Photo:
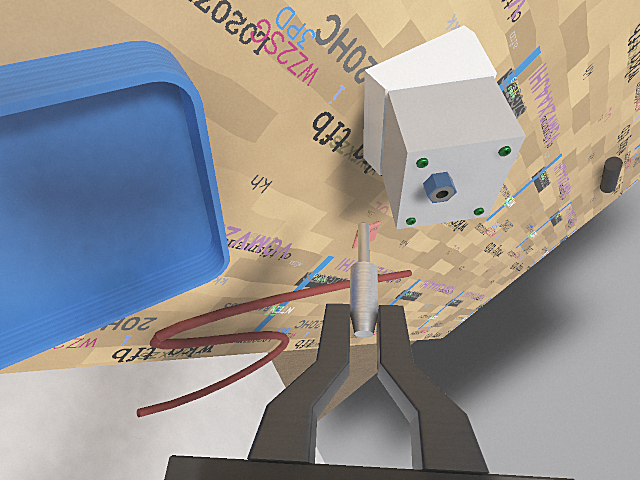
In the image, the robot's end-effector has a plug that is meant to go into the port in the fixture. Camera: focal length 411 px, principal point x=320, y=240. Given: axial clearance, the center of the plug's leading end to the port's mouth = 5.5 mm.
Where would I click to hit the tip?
x=363, y=224
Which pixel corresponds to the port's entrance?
x=442, y=194
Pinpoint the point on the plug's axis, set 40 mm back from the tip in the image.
x=364, y=332
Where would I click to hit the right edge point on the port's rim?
x=448, y=192
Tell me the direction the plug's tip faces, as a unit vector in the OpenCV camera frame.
[0.06, -0.83, 0.55]
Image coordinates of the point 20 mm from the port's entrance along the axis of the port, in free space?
x=458, y=241
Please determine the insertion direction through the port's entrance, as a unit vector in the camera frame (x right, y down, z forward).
[-0.12, -0.84, 0.53]
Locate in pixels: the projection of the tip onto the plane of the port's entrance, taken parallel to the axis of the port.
x=361, y=211
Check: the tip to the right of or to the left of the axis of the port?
left
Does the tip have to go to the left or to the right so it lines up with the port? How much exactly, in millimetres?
right, 28.9 mm
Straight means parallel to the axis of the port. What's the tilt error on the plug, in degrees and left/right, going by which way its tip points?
9.1° right
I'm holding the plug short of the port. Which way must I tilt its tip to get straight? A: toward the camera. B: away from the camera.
A
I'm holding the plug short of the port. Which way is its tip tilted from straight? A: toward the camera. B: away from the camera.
B
